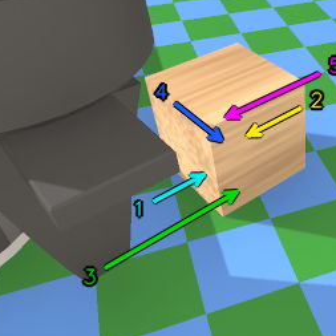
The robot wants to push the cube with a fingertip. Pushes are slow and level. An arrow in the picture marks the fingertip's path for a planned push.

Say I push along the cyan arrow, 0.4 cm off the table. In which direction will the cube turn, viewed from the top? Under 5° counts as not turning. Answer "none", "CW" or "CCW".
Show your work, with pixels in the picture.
The push goes from (154, 201) to (203, 175).
In the picture, it goes mostly right.
The center of mass is at (230, 125). Projected to the push's height, it's at (235, 158).
The push's line passes through the center of mass.
Pushing right, through the center of mass, slides it with almost no turn.
Answer: none
